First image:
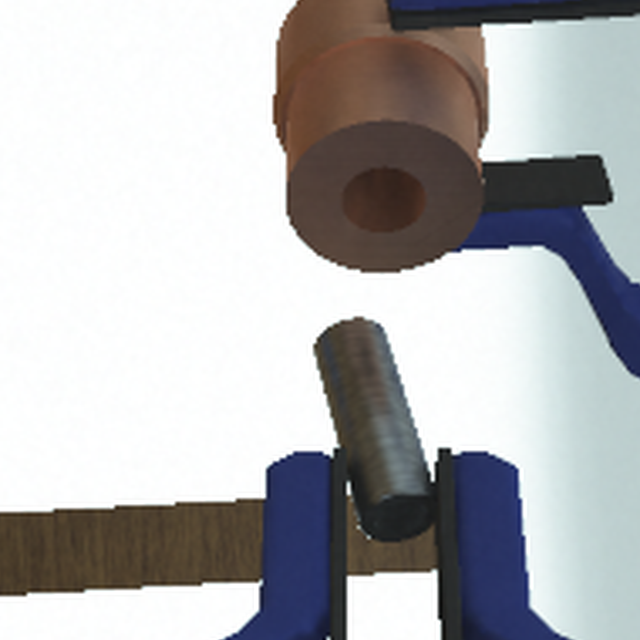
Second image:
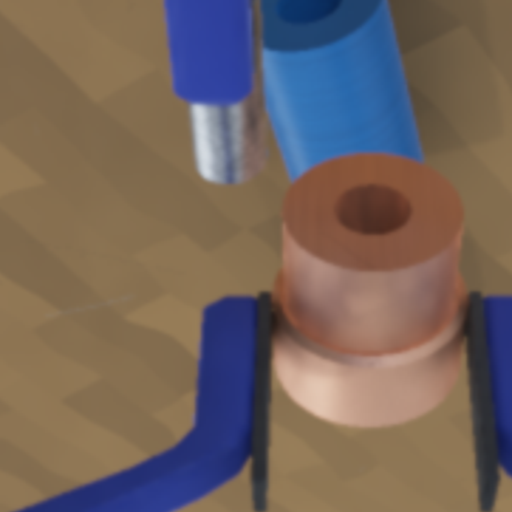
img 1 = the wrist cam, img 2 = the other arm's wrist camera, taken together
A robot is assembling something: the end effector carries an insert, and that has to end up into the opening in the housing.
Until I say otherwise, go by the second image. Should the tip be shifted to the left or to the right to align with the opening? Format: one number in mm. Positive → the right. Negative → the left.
15

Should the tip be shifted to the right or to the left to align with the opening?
right

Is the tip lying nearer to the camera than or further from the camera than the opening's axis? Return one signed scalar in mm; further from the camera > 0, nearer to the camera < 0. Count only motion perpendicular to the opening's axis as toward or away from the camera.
3

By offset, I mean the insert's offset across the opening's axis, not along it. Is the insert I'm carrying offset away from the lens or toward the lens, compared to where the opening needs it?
It's offset away from the lens.

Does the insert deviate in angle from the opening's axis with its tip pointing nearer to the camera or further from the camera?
further
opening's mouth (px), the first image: (383, 200)
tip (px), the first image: (350, 344)
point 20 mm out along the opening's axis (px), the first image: (387, 349)
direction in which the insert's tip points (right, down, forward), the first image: [-0.19, -0.77, 0.60]
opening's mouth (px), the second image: (372, 209)
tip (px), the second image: (230, 154)
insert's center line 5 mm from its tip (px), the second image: (227, 123)
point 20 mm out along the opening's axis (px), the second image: (378, 50)
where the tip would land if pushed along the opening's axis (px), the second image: (233, 190)
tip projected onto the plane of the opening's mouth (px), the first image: (350, 311)

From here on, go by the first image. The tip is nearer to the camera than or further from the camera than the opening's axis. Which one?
further

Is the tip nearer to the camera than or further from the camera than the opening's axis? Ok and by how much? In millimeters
further, 15 mm
